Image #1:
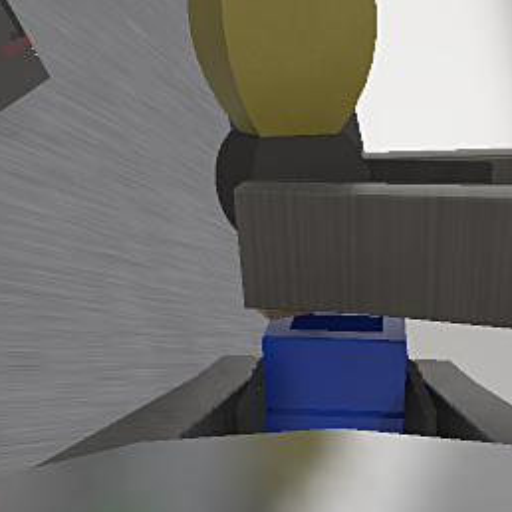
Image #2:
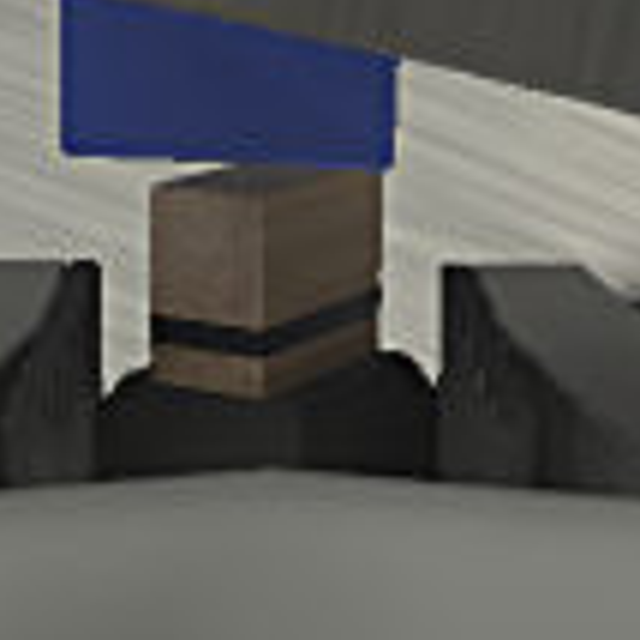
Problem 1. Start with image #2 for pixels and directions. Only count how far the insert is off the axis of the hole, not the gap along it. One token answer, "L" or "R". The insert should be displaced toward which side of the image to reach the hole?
L

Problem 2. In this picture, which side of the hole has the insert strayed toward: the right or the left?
It has strayed toward the right.

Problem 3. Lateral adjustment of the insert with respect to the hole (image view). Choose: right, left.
Left

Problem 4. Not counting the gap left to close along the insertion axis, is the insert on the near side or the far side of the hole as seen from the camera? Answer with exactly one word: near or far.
far

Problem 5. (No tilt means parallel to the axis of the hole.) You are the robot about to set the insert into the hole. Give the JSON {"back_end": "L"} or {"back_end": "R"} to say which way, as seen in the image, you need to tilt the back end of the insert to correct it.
{"back_end": "L"}

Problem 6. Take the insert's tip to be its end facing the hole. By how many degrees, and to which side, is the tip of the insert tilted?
2° to the left
